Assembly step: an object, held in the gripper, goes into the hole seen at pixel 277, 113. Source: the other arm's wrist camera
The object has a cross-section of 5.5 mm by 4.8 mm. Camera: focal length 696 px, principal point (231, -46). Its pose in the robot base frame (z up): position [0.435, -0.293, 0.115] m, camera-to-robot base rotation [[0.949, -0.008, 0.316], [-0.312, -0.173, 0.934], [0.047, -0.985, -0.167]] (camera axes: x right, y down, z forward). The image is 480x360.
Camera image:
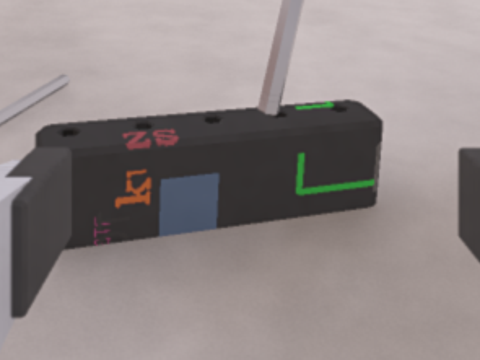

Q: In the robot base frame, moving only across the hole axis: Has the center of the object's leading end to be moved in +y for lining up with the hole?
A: Yes

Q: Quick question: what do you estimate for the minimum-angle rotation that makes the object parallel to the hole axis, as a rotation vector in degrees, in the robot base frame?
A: [5, -12, 0]

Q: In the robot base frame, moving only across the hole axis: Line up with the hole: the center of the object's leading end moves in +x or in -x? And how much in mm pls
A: 21.9 mm +x

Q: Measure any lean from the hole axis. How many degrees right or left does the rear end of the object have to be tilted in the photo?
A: 9° left.

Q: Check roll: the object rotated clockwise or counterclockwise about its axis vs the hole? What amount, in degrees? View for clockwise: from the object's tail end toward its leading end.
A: Unclear from this view: probably between 20 deg clockwise and 13 deg counterclockwise. I'd look again from closer, or from another side.

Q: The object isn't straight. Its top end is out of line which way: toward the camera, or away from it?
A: away

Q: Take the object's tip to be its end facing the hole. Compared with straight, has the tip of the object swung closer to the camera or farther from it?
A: closer

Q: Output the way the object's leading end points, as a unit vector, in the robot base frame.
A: [-0.22, -0.09, -0.97]

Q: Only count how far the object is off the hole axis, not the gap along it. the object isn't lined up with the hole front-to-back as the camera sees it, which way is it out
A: forward, toward the camera

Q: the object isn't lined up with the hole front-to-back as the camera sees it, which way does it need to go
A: back, away from the camera
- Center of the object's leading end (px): (267, 111)
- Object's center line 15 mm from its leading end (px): (281, 52)
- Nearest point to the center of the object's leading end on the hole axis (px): (281, 51)
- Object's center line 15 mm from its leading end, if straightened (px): (271, 52)
